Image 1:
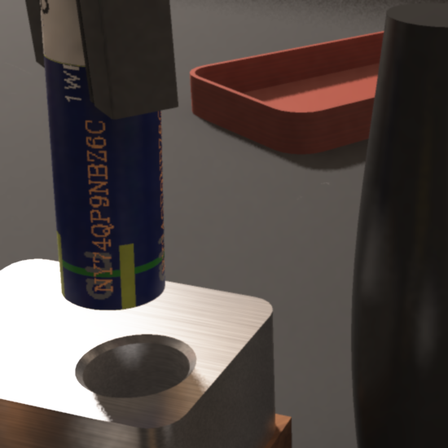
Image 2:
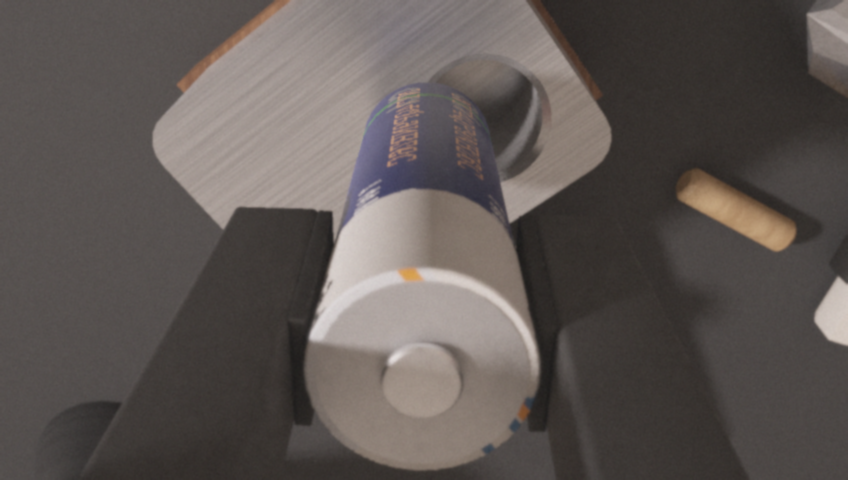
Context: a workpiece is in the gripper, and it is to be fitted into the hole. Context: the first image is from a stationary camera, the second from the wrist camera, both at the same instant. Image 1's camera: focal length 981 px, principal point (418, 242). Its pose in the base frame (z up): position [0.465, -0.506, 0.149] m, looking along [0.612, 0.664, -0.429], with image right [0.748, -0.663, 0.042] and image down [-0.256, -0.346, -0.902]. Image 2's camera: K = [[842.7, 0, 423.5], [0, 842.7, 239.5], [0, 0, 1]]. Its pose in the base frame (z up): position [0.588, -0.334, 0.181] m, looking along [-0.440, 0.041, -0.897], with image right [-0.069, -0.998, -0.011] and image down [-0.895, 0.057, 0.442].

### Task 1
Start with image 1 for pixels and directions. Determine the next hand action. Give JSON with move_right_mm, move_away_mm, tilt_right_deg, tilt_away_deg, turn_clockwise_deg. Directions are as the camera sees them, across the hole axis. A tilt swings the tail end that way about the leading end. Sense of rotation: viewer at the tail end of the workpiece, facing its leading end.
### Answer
{"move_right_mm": 3.0, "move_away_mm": -9.5, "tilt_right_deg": -3, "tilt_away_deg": -1, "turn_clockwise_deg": 0}
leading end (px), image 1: (113, 288)
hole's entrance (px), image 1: (136, 364)
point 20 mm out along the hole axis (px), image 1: (128, 279)
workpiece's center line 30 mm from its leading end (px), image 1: (107, 153)
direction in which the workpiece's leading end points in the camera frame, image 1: [-0.08, 0.91, 0.40]
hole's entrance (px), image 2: (482, 121)
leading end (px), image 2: (426, 144)
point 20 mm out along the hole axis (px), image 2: (489, 161)
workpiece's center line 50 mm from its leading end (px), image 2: (423, 278)
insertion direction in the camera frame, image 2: [0.01, -0.44, 0.90]
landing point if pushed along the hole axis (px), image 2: (427, 119)
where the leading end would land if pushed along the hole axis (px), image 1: (119, 342)

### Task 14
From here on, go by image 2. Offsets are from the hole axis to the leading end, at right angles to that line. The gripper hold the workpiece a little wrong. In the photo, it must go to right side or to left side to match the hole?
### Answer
Right side

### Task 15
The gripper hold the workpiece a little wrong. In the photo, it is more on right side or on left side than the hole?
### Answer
Left side
